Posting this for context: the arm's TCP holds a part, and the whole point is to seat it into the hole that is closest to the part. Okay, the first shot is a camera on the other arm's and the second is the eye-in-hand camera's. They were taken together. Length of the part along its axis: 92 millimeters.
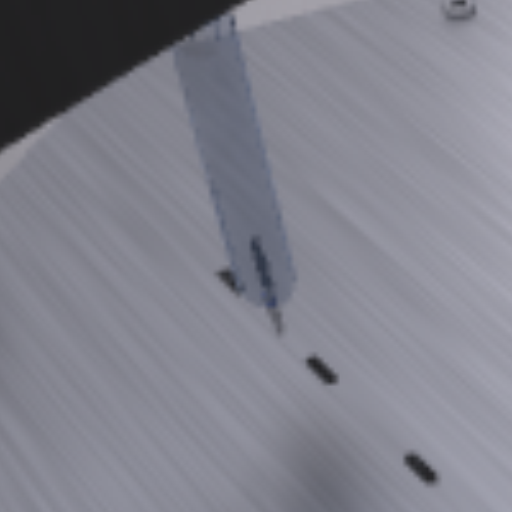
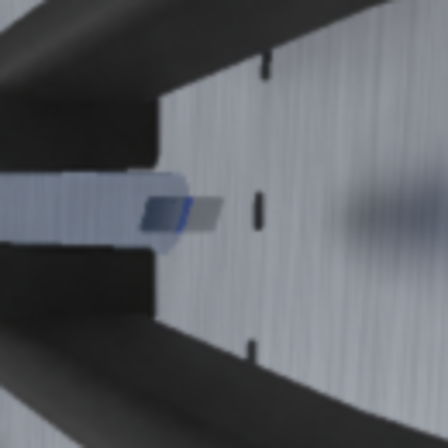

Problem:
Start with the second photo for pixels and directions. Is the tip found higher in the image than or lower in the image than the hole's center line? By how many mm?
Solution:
lower, 0.4 mm

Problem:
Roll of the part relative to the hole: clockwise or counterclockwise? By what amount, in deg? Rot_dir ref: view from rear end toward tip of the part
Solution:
Unclear from this view: somewhere between 33° clockwise and 5° clockwise. I'd look again from closer, or from another side.

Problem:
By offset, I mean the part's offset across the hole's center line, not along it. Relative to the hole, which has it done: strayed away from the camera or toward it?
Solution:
toward

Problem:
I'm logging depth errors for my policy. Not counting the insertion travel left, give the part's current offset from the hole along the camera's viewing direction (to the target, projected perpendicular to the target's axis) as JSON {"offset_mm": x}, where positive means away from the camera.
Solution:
{"offset_mm": -3.2}
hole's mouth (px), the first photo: (321, 370)
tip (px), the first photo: (277, 322)
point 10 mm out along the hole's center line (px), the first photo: (304, 304)
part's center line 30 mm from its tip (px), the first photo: (216, 89)
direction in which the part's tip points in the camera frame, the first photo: [0.09, 0.71, 0.70]
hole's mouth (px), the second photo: (258, 211)
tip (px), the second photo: (216, 214)
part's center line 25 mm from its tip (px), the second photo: (32, 213)
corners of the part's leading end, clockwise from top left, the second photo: (219, 195), (224, 198), (214, 232), (208, 230)
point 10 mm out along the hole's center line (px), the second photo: (191, 210)
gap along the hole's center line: 9.6 mm
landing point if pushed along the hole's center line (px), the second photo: (281, 214)
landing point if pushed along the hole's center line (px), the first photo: (294, 385)

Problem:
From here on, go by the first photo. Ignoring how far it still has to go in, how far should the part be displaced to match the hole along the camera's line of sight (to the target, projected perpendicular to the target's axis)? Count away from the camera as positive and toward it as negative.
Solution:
+1.0 mm

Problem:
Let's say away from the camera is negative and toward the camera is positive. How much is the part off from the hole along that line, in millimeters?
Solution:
+1.0 mm

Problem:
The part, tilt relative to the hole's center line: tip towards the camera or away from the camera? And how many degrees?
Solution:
0°

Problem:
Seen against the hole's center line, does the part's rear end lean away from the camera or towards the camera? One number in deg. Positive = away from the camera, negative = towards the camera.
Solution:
0
